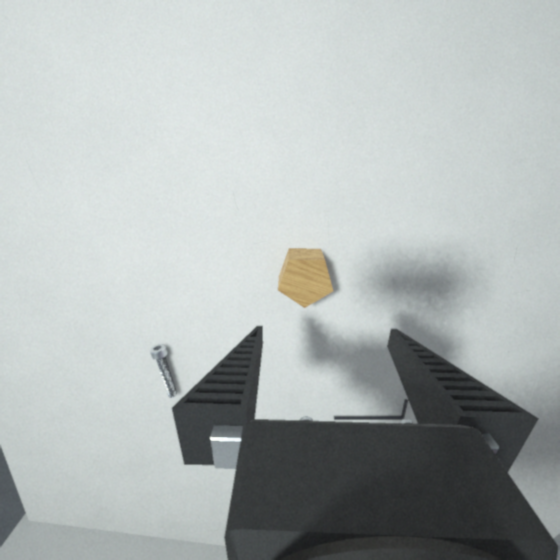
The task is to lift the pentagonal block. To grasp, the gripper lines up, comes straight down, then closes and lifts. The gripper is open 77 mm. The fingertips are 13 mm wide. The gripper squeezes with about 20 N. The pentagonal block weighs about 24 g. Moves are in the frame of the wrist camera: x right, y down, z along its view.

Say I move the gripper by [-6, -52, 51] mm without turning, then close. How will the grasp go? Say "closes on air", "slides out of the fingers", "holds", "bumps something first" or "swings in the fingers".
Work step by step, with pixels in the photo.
Open fingertips: [259, 257] and [355, 259]
Their height above the table: 22 mm
Way in: clear.
The fingers overlap it by 7 mm from their tips.
Width at the pads: 33 mm
Once gripped, the pads press on it about 20° from head-on.
Weight: about 24 g
Center of mass: [304, 275], 17 mm horizontally from the middle of where it's gripped
The pads can hold that.
Answer: holds
